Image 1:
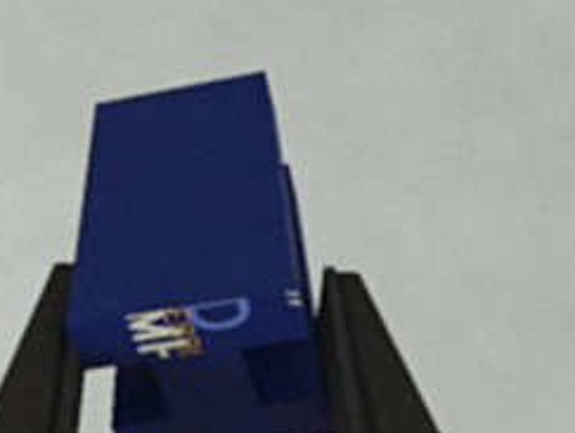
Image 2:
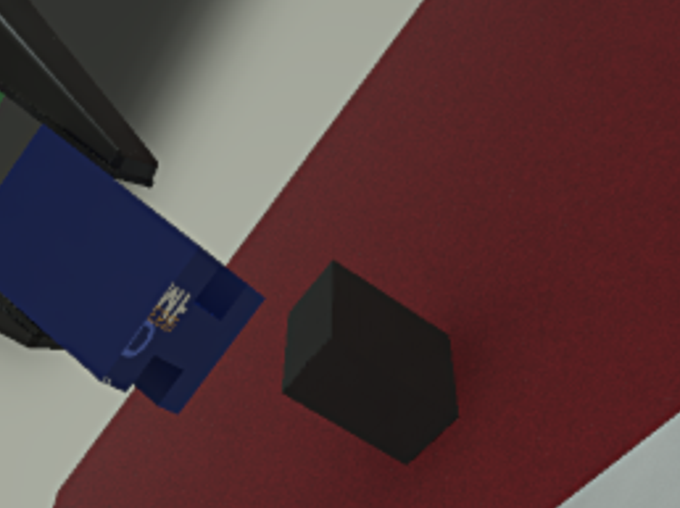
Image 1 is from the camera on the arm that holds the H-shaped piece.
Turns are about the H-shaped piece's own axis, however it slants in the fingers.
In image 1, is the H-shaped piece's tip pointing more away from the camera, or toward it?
away
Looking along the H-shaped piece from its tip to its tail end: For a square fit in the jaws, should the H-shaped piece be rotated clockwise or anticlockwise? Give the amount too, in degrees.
15 degrees anticlockwise
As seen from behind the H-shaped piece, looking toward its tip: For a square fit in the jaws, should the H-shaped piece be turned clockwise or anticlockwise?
clockwise
